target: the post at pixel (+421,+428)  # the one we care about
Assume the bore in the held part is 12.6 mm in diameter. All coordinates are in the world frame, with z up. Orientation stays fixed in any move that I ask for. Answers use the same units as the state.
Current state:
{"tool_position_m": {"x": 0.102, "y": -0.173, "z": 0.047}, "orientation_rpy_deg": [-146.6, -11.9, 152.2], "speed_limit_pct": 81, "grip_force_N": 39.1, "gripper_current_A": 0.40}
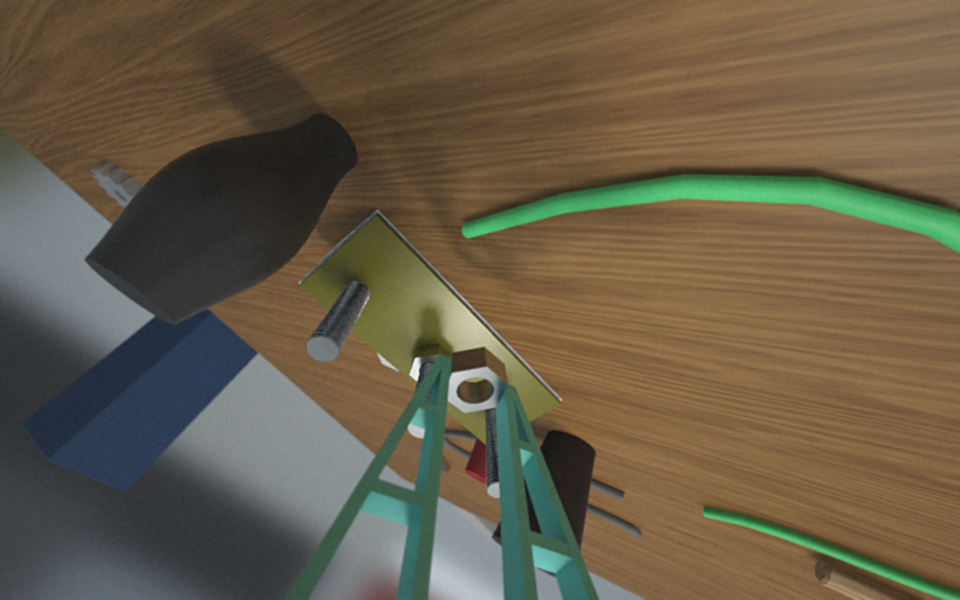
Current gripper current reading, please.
0.40 A
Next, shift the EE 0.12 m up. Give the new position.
{"x": 0.102, "y": -0.173, "z": 0.167}
